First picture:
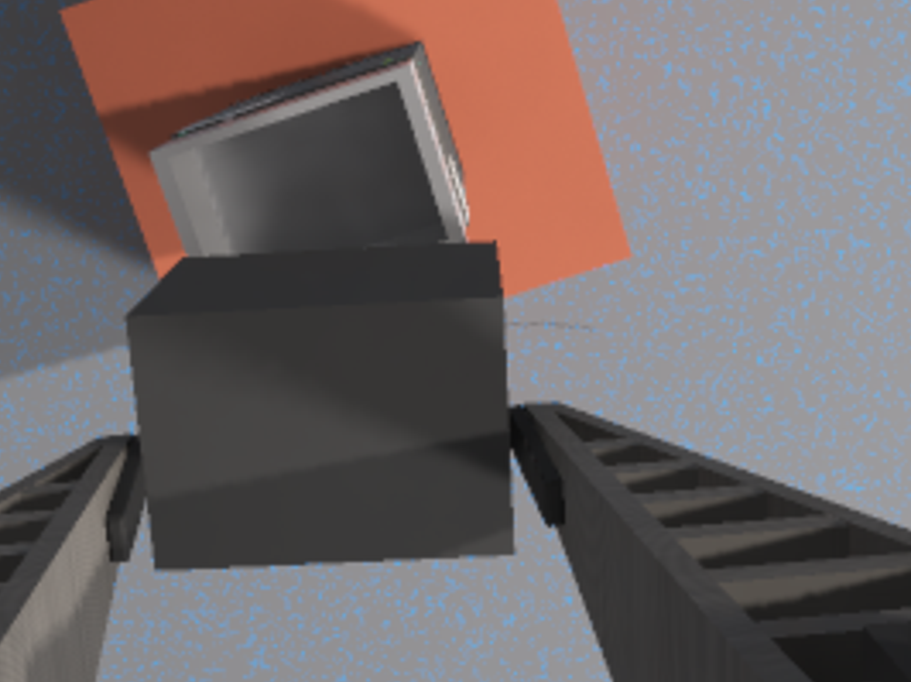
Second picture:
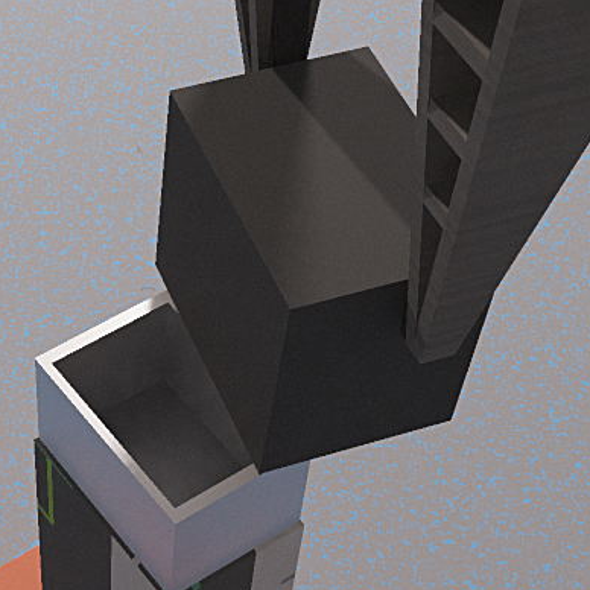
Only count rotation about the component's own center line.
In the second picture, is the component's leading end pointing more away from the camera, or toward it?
Away
